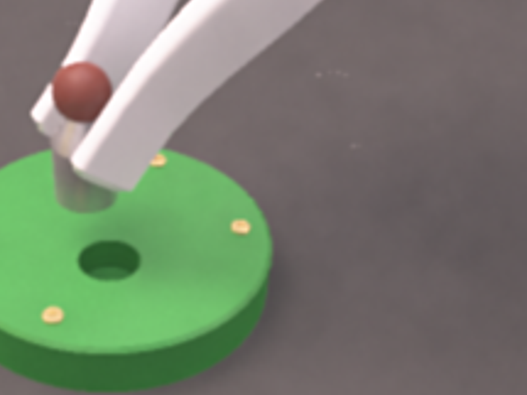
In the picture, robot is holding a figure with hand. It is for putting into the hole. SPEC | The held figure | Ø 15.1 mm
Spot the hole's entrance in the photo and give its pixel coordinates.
[109, 260]
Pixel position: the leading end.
[86, 195]
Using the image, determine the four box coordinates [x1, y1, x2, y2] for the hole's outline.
[77, 239, 141, 281]
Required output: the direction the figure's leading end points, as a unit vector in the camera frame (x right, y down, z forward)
[-0.05, 0.73, 0.68]
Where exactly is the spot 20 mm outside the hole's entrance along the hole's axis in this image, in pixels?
[108, 193]
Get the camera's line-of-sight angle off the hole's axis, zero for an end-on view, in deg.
49 degrees
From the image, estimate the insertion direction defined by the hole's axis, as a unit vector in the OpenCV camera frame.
[-0.06, 0.74, 0.67]
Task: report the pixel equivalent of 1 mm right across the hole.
4.2
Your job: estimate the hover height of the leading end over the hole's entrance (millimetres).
12.7 mm
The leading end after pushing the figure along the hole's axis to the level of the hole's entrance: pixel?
[88, 236]
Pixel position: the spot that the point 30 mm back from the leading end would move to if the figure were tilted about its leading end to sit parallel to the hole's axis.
[83, 84]
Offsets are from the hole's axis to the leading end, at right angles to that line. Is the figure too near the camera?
No
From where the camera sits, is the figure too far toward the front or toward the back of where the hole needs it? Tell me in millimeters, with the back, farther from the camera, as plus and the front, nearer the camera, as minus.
+8.9 mm
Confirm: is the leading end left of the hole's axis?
yes
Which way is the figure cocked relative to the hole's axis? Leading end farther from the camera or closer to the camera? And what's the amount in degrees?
farther, 1 degree
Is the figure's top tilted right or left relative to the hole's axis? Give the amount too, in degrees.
left, 1 degree
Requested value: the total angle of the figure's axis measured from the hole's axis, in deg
1 degree
